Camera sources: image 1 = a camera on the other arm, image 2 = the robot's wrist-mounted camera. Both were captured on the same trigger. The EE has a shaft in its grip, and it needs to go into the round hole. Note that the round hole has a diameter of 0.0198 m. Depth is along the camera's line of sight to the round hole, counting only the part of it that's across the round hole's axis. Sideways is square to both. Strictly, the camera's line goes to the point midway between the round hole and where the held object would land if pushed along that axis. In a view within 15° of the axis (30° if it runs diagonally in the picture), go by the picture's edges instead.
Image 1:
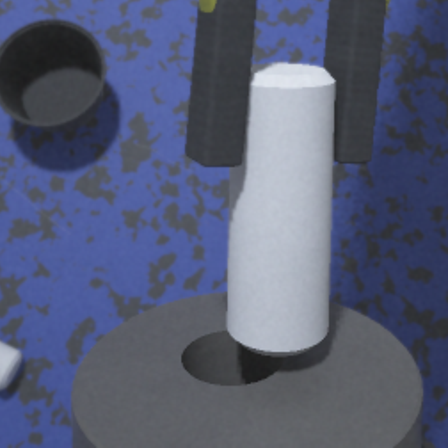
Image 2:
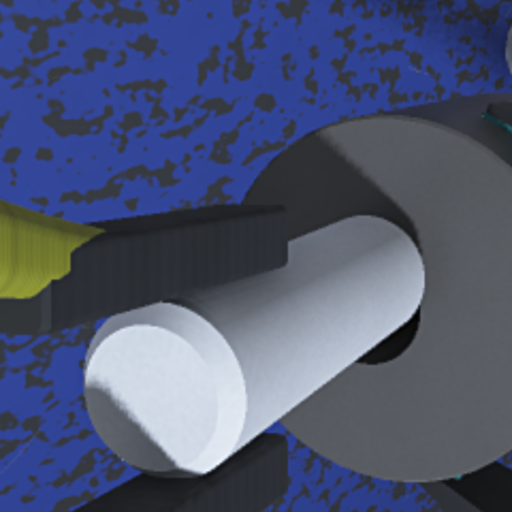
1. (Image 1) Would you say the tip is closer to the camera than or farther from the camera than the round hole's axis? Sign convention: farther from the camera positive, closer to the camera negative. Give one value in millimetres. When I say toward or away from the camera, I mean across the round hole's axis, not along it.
0.1
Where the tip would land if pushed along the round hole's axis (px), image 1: (277, 355)
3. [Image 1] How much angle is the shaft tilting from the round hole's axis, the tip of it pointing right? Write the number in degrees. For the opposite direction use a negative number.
-1
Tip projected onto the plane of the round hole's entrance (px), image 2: (384, 265)
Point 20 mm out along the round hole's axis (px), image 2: (302, 350)
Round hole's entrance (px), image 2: (366, 308)
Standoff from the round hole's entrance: 4.2 mm
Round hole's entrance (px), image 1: (232, 356)
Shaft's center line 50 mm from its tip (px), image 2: (161, 392)
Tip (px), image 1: (277, 334)
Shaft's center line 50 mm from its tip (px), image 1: (283, 77)
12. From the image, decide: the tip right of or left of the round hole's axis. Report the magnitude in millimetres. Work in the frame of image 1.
Right, 8.6 mm
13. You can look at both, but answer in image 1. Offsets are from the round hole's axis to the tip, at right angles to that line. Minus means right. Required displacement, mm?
8.6 mm
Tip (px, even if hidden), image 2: (373, 271)
